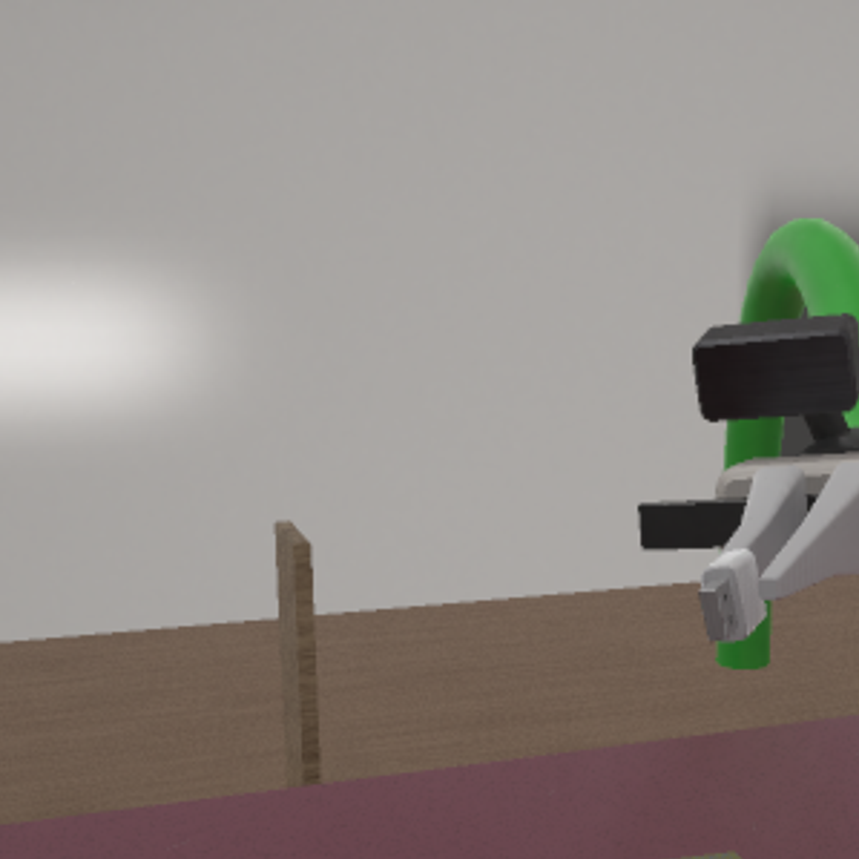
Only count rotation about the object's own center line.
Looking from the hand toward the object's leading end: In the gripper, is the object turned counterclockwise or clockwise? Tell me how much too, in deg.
clockwise, 8°

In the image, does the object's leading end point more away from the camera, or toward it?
toward
